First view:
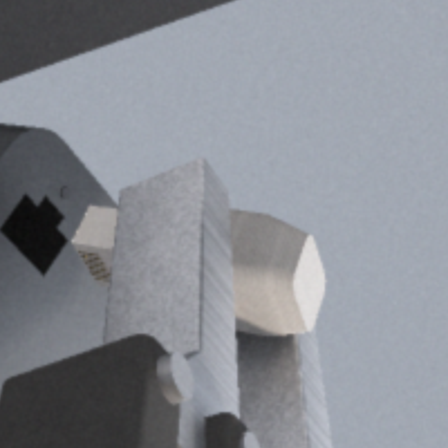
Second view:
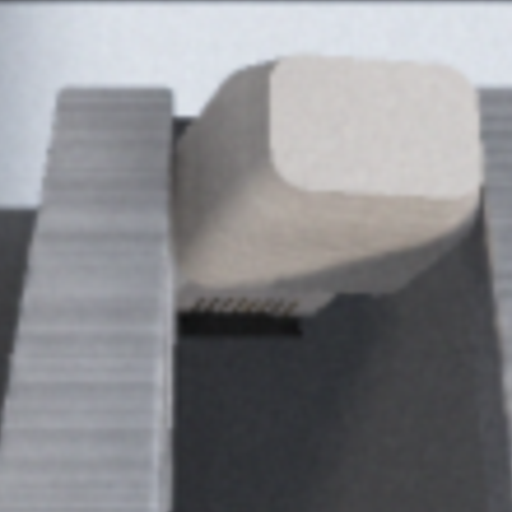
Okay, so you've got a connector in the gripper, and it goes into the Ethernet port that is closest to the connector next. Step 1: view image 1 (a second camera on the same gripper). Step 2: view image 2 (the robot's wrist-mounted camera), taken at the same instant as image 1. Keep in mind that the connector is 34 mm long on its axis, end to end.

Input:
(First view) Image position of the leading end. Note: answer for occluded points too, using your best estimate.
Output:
(92, 245)

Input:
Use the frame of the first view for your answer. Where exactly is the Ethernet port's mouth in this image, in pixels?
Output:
(34, 235)

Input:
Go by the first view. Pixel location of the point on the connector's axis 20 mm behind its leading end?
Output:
(215, 267)

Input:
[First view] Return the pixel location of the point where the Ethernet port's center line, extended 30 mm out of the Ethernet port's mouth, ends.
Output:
(173, 266)

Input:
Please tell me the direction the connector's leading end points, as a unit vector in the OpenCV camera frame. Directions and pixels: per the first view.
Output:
[-0.90, -0.10, 0.42]

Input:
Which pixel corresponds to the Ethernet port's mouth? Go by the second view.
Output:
(225, 292)

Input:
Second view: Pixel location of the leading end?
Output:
(236, 269)

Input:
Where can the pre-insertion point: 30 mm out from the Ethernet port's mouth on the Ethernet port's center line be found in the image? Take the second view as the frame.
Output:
(223, 259)

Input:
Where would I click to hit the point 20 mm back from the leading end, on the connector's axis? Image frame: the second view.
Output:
(312, 191)

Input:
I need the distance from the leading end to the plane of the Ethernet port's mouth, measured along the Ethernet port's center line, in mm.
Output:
12.0 mm

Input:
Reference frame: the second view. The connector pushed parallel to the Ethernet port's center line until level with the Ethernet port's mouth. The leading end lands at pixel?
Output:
(236, 282)

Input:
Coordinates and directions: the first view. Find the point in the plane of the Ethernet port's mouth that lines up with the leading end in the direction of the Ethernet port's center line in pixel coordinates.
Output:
(40, 234)

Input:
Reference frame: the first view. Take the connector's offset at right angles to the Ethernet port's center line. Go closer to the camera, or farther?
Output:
Closer.

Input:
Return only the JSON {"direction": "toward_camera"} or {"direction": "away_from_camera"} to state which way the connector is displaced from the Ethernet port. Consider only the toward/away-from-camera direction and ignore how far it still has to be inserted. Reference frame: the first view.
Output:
{"direction": "away_from_camera"}

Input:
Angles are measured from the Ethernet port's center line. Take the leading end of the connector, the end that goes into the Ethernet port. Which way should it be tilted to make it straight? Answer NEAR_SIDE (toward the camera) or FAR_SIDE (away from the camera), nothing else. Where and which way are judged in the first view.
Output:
FAR_SIDE

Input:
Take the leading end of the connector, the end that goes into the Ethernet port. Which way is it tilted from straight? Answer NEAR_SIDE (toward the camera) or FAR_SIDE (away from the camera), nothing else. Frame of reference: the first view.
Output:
NEAR_SIDE
